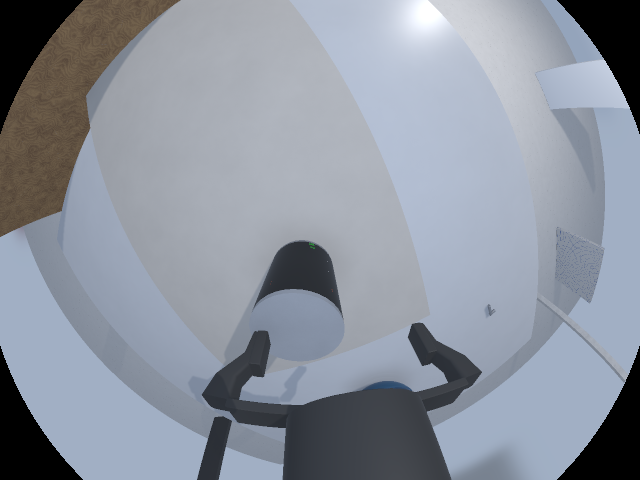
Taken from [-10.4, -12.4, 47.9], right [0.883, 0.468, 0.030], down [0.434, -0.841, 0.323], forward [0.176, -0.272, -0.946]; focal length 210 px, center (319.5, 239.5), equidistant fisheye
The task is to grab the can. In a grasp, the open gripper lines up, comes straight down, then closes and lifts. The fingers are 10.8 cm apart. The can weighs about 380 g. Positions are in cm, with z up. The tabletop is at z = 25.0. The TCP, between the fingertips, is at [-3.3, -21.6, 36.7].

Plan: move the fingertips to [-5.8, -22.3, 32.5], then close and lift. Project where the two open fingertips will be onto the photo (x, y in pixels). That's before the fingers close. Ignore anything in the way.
[249, 299] and [368, 298]

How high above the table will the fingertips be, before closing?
7.5 cm

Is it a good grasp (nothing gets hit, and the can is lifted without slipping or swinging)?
Yes.
